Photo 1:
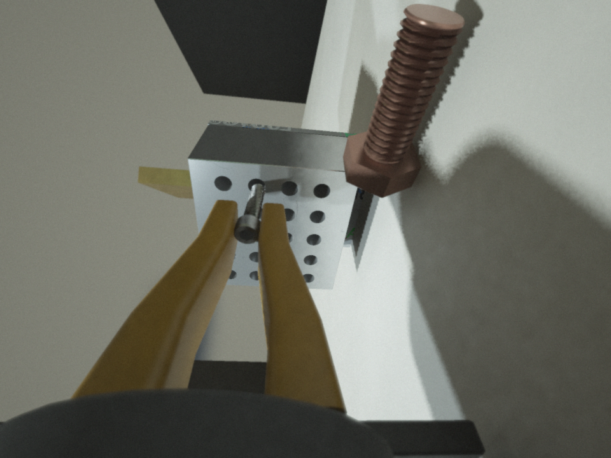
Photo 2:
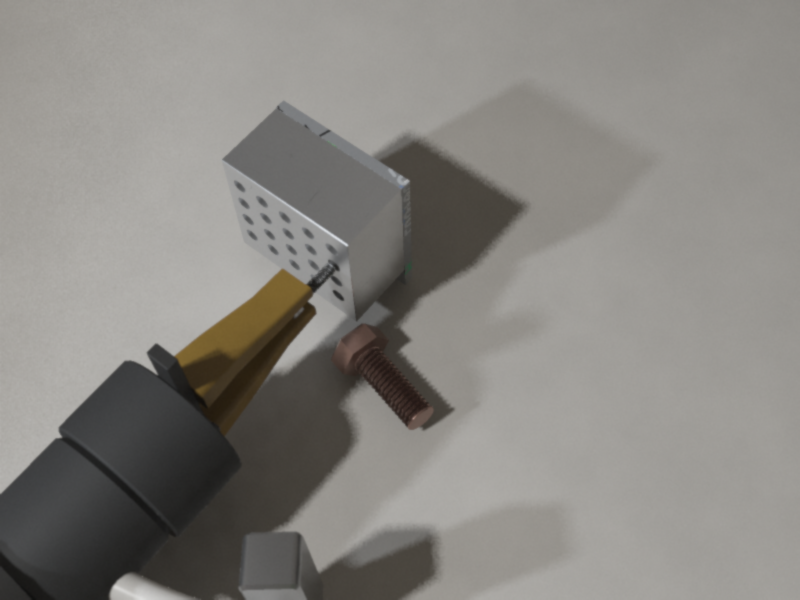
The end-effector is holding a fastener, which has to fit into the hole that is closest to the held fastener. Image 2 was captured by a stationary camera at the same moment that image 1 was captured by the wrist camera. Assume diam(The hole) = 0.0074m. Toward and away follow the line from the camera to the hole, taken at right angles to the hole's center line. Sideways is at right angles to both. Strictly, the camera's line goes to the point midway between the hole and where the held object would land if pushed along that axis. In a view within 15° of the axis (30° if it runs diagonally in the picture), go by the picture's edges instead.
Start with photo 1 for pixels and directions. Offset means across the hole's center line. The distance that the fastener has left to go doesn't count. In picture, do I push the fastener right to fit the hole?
No
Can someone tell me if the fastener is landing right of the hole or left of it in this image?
It's landing right of it.
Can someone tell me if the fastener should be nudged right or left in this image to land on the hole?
It should be nudged left.
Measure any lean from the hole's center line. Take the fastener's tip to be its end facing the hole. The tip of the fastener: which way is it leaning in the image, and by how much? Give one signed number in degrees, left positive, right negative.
-2.5°
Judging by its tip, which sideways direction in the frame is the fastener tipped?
Right
